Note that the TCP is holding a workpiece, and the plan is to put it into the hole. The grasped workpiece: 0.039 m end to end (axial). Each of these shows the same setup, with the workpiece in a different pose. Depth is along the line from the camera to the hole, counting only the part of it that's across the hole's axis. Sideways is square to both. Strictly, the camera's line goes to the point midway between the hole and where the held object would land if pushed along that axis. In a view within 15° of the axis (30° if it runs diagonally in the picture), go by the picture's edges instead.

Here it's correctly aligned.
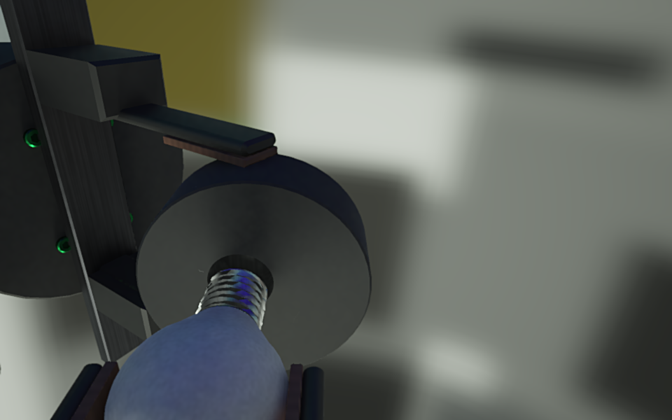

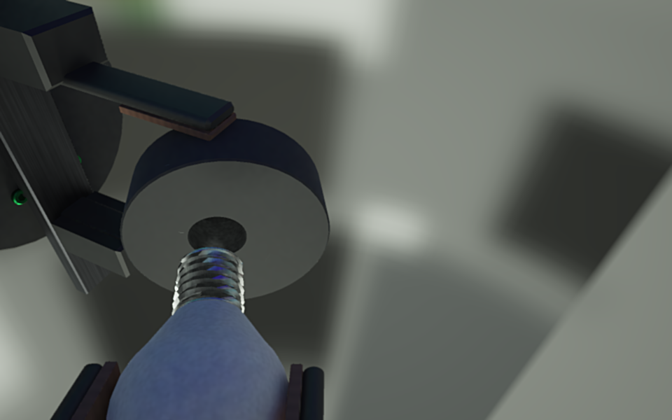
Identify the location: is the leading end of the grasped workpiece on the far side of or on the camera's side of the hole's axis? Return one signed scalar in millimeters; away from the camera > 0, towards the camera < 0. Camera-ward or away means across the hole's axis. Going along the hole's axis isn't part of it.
-10.9
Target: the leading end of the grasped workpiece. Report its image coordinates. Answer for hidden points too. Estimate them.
(211, 266)

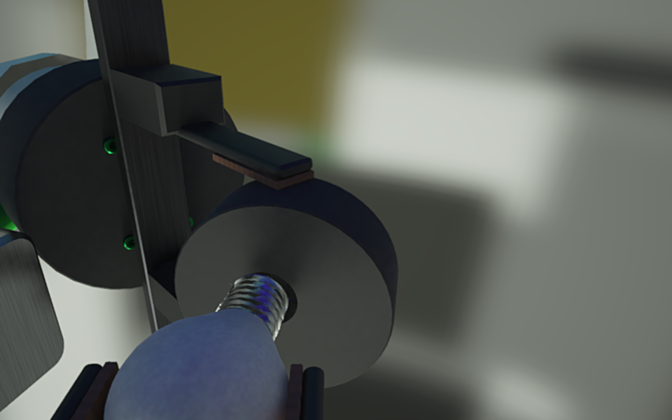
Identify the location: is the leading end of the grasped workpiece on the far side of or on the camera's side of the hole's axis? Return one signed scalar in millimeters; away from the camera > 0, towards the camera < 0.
-3.5
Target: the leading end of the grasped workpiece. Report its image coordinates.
(260, 297)

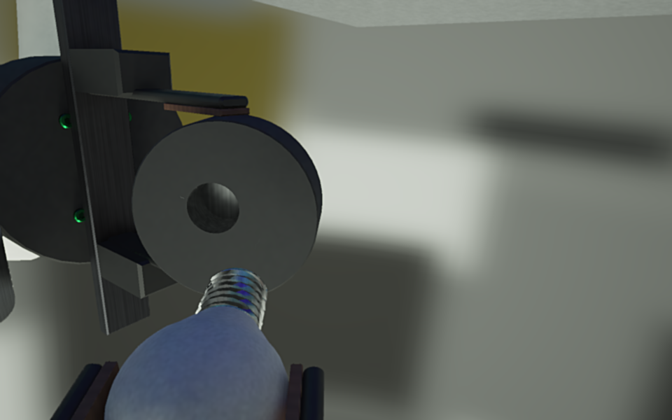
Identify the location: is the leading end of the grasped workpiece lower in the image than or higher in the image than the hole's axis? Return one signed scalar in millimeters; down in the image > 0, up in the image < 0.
8.3
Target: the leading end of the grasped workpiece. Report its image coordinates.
(238, 290)

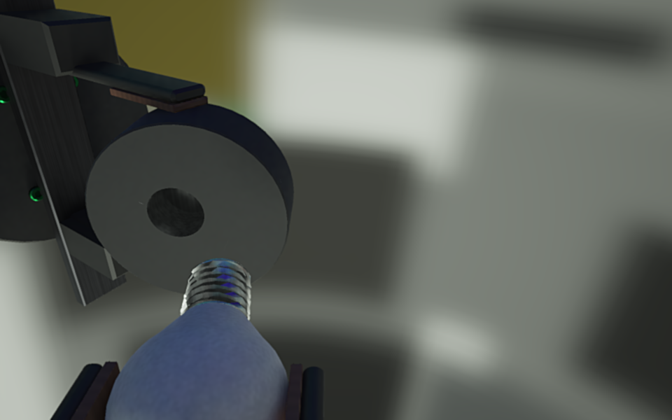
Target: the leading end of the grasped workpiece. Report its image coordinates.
(220, 279)
